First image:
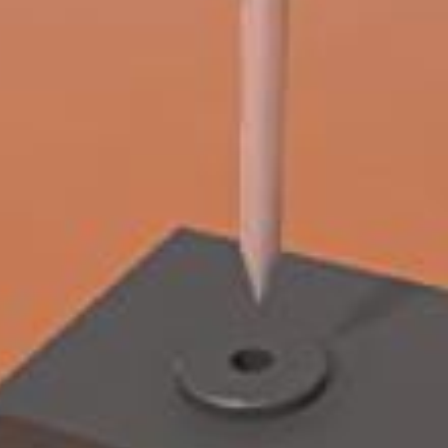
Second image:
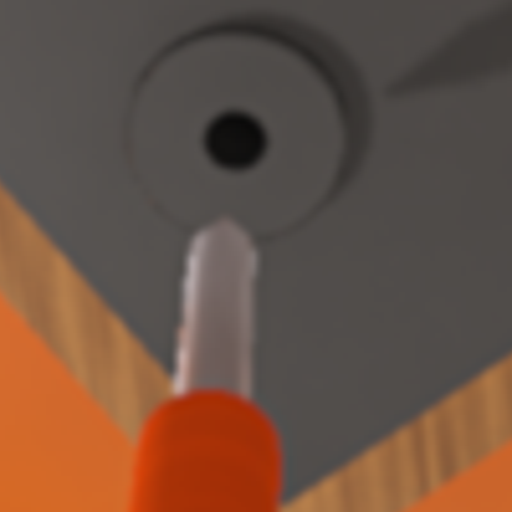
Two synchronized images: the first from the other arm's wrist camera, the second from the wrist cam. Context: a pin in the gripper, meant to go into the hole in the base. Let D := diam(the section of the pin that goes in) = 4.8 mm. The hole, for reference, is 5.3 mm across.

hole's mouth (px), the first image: [251, 360]
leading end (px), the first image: [259, 300]
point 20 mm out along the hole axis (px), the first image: [246, 211]
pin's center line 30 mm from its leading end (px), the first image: [265, 51]
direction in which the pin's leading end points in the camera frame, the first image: [-0.04, 0.88, 0.48]
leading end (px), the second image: [225, 221]
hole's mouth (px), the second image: [235, 141]
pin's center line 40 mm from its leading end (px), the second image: [208, 453]
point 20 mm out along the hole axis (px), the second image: [213, 234]
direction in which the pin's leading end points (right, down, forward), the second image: [0.05, -0.38, 0.92]
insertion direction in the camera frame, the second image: [0.11, -0.40, 0.91]
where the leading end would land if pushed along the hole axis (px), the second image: [235, 175]
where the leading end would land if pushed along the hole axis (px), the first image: [262, 373]
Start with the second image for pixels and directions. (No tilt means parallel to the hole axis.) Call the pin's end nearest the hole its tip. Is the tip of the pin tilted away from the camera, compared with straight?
Yes
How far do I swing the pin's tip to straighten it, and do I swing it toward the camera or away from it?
2°, toward the camera
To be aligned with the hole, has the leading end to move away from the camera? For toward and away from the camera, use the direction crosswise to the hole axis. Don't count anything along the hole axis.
no
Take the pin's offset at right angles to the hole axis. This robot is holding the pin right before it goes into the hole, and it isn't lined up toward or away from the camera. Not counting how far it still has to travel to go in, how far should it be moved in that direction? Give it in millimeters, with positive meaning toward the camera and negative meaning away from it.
+3 mm
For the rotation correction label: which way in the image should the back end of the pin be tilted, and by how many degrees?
Left, 3°
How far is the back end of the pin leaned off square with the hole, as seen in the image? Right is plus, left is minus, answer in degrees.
3°
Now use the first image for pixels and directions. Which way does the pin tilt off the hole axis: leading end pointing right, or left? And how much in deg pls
left, 3 degrees
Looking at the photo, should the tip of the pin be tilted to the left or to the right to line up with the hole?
To the right.
